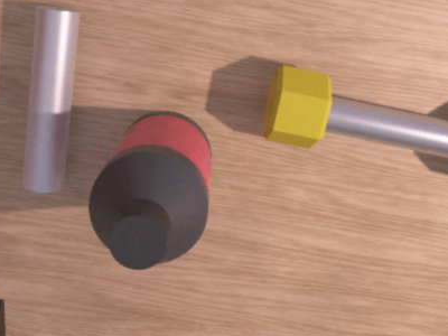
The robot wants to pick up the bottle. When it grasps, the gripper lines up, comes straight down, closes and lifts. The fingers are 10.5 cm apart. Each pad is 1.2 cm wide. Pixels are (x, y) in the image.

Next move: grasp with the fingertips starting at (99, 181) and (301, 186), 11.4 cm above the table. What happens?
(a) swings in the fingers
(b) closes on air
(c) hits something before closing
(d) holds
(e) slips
e
